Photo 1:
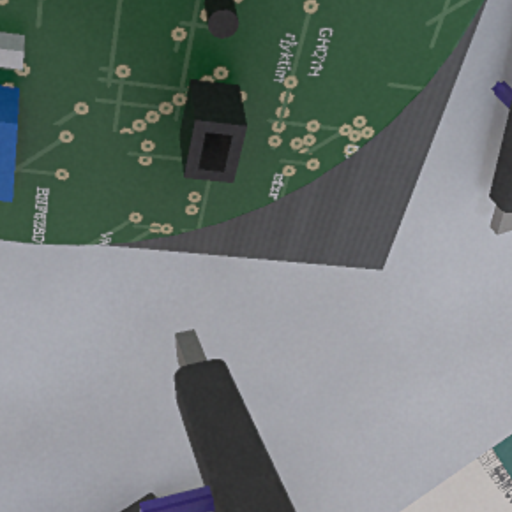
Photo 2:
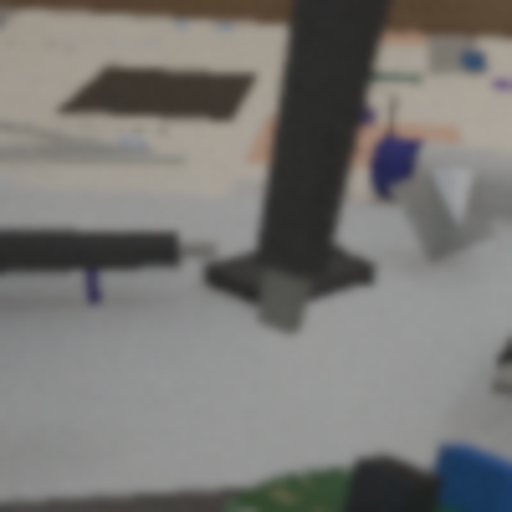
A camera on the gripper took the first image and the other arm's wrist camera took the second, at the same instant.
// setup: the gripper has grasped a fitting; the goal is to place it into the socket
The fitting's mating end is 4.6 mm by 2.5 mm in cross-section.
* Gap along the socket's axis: 9.5 mm
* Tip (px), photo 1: [185, 344]
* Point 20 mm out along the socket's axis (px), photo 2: [448, 287]
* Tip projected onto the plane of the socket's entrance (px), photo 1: [180, 291]
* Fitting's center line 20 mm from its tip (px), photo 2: [311, 159]
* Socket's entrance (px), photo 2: [401, 466]
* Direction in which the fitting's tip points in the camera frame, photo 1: [-0.31, -0.67, 0.67]
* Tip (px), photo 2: [278, 327]

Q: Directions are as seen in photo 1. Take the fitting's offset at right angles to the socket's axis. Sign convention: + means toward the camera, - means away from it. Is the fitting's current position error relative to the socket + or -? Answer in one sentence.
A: The error is -.

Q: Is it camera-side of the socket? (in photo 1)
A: No.
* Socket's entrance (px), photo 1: [215, 152]

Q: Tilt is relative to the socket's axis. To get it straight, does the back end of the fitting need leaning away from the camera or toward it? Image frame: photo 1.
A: Away from the camera

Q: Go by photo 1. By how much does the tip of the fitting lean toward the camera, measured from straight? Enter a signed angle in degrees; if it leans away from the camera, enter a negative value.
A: -3°
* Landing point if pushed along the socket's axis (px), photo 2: [259, 405]

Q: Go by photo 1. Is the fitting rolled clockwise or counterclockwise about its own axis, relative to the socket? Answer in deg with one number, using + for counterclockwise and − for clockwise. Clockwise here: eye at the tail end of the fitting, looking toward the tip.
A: 13
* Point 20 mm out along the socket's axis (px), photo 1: [232, 268]

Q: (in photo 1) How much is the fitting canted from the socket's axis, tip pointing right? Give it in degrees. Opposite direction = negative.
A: -11

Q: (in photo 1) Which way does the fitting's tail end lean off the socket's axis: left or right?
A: Right
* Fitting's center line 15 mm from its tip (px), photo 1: [219, 428]
